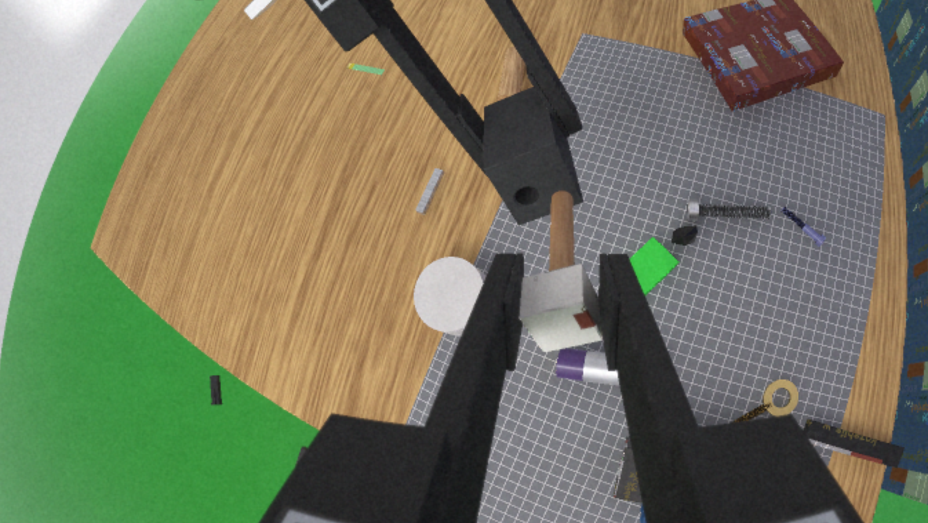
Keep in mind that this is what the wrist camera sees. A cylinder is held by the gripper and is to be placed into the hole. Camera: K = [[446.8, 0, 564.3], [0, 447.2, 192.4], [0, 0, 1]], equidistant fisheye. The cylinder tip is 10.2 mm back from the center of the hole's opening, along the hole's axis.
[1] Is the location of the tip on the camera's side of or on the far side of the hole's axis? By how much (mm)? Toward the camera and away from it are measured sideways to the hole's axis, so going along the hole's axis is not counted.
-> Camera's side, 5.2 mm
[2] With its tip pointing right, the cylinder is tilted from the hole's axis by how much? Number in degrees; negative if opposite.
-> +7.3
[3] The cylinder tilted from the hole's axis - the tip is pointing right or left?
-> Right
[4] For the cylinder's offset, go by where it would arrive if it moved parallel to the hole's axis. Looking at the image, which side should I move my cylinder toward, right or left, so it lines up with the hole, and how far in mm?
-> Left, 13.1 mm
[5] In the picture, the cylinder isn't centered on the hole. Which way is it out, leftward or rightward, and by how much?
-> Rightward, 13.1 mm
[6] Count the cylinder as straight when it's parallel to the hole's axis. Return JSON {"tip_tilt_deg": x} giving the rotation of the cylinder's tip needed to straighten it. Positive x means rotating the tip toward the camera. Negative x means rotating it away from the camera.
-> {"tip_tilt_deg": 5.0}
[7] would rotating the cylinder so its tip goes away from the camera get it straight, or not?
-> no
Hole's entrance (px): (527, 197)
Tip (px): (562, 199)
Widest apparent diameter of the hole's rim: 24 px
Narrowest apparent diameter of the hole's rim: 18 px
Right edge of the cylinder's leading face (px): (572, 198)
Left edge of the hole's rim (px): (515, 199)
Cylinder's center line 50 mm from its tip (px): (561, 303)
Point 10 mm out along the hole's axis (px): (529, 214)
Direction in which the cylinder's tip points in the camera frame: [0.00, -0.59, 0.81]
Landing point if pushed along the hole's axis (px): (558, 182)
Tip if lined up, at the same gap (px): (529, 214)
